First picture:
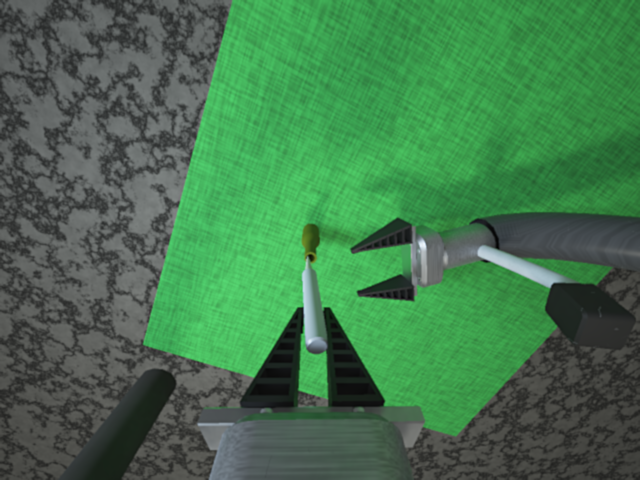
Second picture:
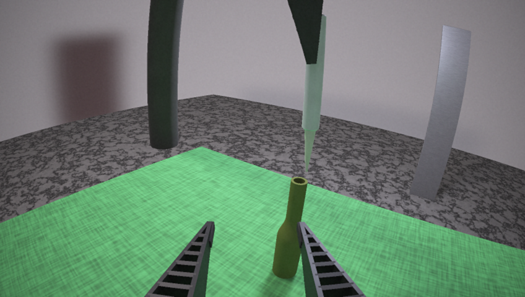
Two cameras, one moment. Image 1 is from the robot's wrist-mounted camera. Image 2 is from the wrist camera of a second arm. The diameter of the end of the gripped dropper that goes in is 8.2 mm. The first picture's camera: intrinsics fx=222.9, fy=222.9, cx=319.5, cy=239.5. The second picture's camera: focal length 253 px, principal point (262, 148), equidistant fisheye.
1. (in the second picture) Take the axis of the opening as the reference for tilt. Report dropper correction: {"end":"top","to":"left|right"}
{"end":"top","to":"right"}
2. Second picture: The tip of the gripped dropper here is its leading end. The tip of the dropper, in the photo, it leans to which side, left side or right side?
right
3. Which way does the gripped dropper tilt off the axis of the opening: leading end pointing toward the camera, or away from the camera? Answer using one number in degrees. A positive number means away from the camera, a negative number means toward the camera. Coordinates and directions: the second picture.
3.6
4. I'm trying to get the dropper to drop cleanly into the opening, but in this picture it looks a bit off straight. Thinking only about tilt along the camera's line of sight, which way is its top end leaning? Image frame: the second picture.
Toward the camera
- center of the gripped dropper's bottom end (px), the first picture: (307, 257)
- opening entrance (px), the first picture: (310, 258)
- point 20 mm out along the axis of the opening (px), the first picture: (310, 266)
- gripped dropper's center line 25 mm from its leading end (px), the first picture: (309, 269)
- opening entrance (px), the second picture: (299, 180)
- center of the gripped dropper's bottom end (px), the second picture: (306, 171)
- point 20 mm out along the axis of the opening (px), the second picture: (302, 156)
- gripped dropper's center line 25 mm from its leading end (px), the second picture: (309, 140)
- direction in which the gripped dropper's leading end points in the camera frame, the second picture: [-0.02, 0.91, 0.40]
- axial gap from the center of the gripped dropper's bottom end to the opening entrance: 7.2 mm
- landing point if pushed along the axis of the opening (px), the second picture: (304, 179)
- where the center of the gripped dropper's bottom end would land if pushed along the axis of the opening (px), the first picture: (307, 254)
